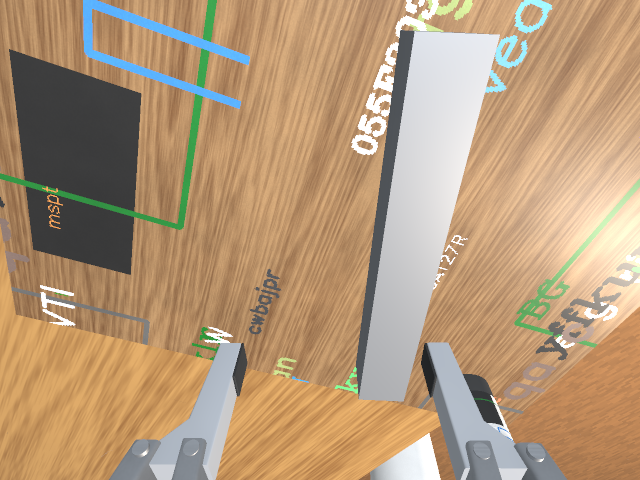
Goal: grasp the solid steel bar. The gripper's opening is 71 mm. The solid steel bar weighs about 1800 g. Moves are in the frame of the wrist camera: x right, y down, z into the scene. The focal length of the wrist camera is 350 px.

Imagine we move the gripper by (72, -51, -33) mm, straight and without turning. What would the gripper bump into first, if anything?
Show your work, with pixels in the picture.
Path of the gripper's tip: (333, 353) to (571, 223)
Height above the table: 89 mm to 89 mm
Nothing is in the way.
Answer: Nothing

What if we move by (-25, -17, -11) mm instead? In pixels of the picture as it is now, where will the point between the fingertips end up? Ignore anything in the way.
(266, 315)

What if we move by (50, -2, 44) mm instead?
(424, 322)
